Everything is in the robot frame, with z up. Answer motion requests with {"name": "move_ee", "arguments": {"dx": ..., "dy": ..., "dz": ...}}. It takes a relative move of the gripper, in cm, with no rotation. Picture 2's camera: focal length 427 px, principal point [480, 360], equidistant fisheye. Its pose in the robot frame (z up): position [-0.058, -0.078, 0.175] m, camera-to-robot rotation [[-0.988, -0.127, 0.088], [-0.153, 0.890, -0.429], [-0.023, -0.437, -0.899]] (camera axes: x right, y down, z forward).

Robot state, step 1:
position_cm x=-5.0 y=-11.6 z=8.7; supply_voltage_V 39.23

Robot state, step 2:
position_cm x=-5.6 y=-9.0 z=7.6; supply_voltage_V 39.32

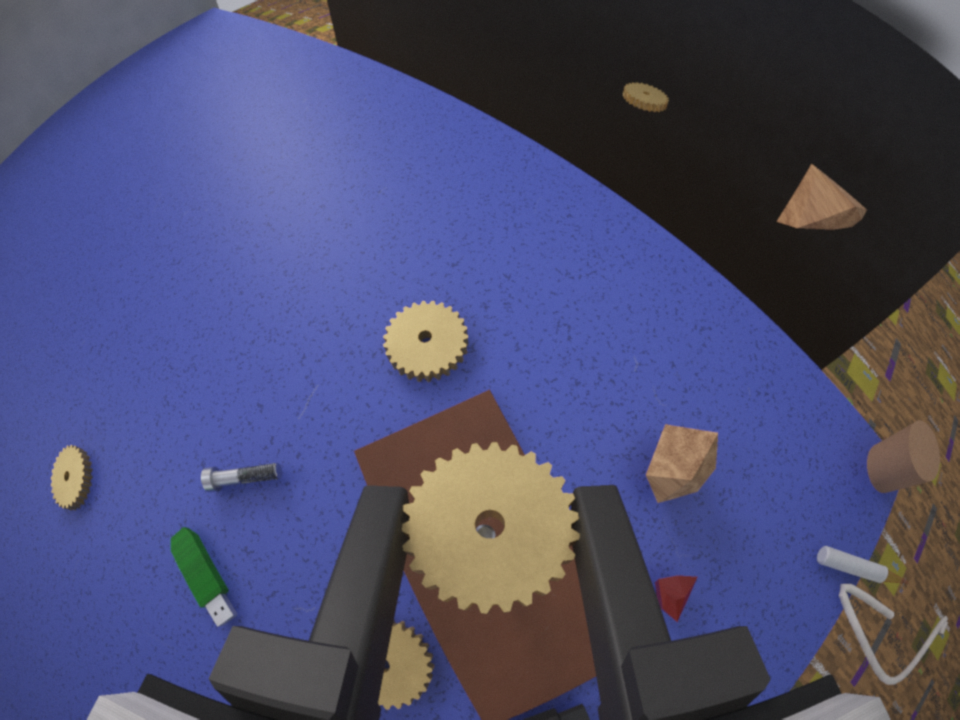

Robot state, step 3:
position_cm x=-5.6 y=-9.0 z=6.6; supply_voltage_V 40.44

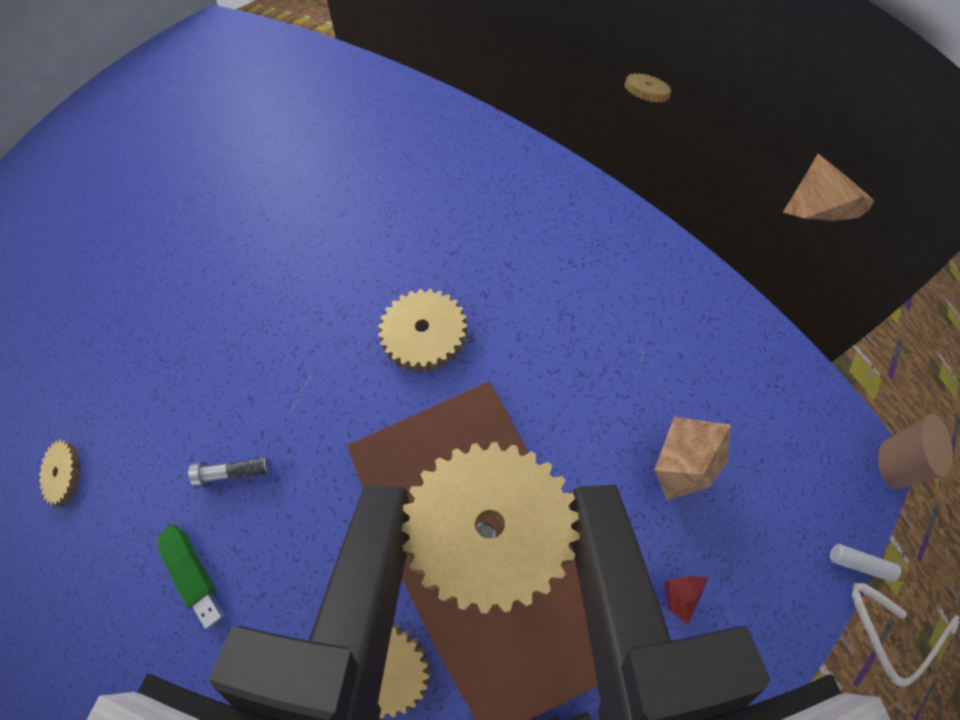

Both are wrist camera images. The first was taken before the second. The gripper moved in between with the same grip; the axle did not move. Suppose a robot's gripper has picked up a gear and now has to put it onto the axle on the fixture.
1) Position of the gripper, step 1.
x=-5.0 y=-11.6 z=8.7
